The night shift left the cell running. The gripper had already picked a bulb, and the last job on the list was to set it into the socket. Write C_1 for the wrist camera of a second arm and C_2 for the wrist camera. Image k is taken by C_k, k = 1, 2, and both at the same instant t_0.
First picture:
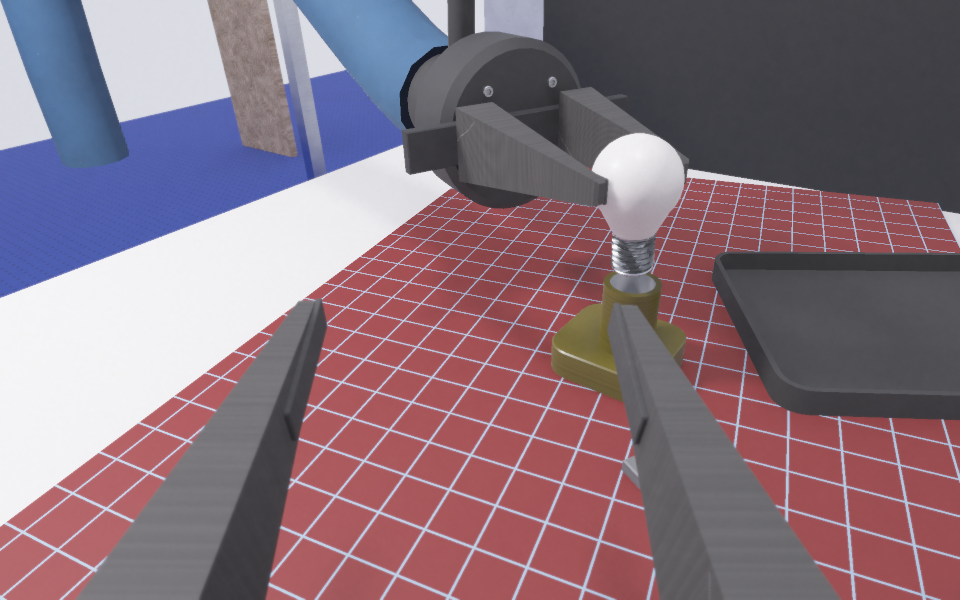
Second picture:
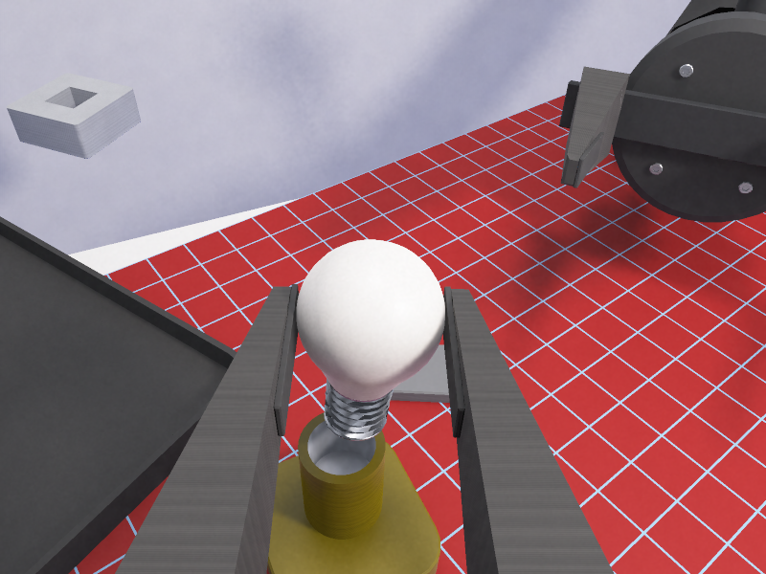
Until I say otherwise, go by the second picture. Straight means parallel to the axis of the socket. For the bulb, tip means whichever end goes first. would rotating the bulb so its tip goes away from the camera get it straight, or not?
yes
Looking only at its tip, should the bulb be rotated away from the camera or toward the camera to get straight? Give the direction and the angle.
Away from the camera, 2°
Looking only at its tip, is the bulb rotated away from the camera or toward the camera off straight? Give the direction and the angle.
Toward the camera, 2°
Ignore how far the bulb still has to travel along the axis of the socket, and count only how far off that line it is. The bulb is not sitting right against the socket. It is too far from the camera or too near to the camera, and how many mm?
Too far from the camera, by 2 mm.
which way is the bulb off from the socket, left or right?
right
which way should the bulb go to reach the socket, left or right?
left
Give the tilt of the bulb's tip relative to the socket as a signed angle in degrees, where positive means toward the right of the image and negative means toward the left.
-5°
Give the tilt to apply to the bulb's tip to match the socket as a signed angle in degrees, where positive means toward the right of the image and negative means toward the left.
+5°
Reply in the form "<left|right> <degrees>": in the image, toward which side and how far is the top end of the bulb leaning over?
right 5
